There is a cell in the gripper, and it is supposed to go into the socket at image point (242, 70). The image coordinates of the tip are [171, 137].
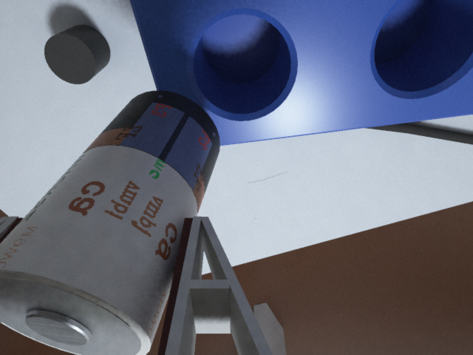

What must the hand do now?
Tilt the cell's tail end 8° right and 7° towards the camera, pivoting on its tip. Move the cell 19.0 mm right and 21.0 mm towards the camera. Then push it straight in.
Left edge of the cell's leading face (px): [122, 122]
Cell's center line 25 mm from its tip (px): [140, 189]
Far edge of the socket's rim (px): [231, 115]
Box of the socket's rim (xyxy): [192, 15, 291, 116]
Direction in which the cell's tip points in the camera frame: [0.17, -0.65, 0.74]
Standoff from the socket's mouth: 17.9 mm
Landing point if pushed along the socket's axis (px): [179, 114]
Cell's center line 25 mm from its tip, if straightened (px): [154, 183]
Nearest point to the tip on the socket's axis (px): [243, 89]
